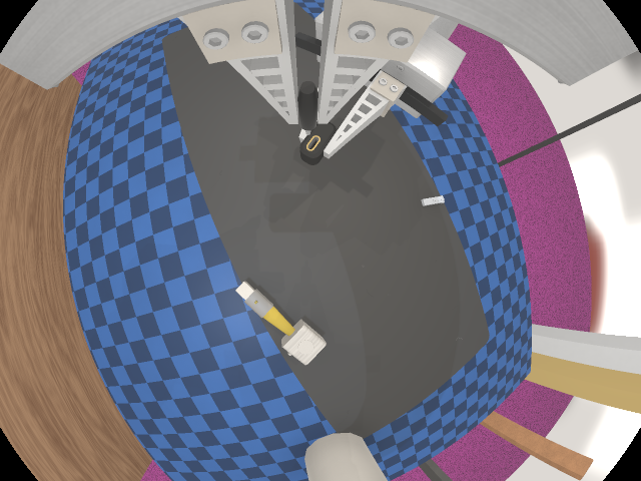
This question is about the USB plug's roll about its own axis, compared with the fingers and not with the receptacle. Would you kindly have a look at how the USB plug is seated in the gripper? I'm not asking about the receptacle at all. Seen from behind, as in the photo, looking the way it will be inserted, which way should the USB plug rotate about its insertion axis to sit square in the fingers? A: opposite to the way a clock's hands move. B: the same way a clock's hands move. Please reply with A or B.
A
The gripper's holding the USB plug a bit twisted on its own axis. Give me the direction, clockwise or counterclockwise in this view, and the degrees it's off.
Clockwise, 7°
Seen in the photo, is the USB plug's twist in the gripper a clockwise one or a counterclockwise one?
It's a clockwise twist.
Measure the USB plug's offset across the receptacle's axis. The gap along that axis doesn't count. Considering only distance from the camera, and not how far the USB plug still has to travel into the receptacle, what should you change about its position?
Move it closer to the camera
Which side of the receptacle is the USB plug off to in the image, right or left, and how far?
Left, 2.7 mm
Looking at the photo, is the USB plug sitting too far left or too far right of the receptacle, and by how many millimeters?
Too far left, 2.7 mm
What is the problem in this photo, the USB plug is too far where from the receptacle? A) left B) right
A
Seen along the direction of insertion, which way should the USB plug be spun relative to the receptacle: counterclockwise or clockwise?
It should be spun clockwise.
